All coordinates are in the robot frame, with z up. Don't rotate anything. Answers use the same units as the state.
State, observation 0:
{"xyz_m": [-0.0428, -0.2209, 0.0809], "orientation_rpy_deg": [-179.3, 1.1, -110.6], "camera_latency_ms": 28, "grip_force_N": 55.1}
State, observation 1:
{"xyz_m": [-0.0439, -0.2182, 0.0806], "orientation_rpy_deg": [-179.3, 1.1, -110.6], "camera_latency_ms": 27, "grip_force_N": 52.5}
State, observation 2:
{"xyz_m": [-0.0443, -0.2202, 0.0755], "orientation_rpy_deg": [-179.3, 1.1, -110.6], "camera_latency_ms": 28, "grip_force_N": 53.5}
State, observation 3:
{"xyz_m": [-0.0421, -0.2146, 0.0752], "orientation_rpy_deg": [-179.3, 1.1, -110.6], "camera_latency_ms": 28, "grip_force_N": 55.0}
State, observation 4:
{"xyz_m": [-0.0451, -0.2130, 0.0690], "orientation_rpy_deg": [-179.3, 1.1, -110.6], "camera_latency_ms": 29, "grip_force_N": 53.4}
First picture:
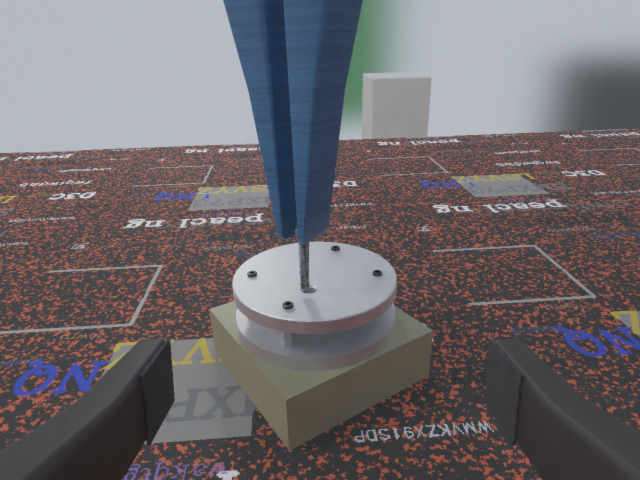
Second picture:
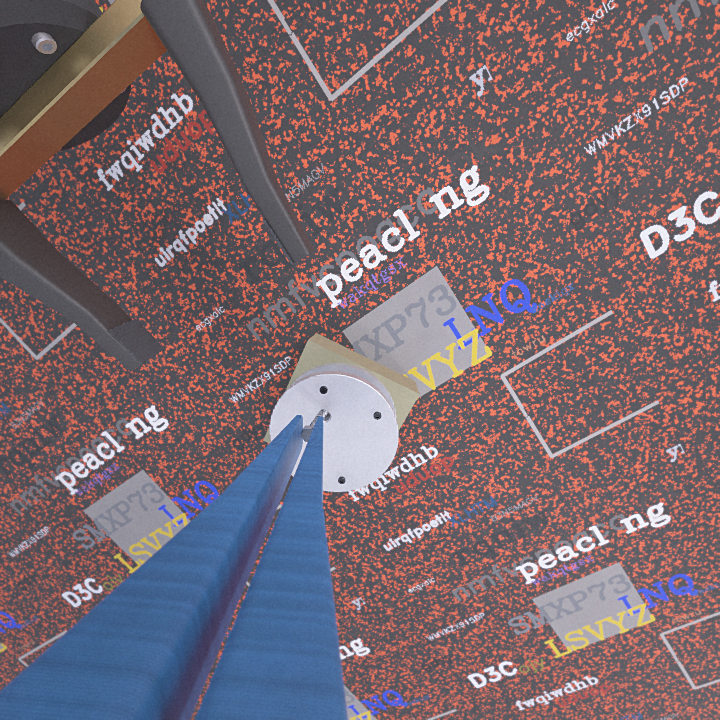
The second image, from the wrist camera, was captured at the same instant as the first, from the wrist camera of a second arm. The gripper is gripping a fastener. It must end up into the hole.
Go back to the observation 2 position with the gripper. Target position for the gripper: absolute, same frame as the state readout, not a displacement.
[-0.0443, -0.2202, 0.0755]
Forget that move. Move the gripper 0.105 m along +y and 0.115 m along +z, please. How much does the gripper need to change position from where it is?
[0.0000, 0.1050, 0.1150]
